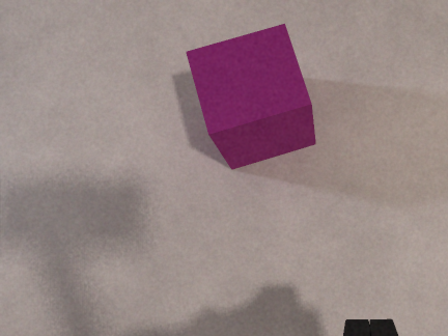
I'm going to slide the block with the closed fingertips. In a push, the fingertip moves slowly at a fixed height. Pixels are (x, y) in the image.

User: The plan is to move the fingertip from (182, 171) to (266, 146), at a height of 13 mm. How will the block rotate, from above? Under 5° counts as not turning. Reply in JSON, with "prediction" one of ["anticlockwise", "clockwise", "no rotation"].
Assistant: {"prediction": "anticlockwise"}
